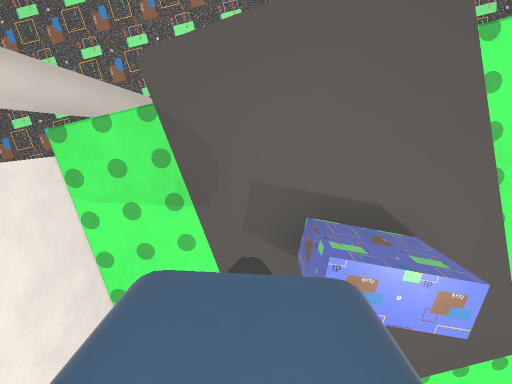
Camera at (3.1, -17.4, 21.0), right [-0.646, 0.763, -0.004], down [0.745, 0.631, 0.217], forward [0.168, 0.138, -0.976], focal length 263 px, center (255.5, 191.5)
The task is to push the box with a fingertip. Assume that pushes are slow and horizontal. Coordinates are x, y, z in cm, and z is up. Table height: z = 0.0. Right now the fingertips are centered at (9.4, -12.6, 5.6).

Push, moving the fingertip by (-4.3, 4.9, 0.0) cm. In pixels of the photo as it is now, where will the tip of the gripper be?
(353, 259)

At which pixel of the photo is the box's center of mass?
(374, 268)

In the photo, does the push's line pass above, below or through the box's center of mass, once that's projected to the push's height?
Above it

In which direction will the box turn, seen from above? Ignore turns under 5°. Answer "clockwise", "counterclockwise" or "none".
clockwise
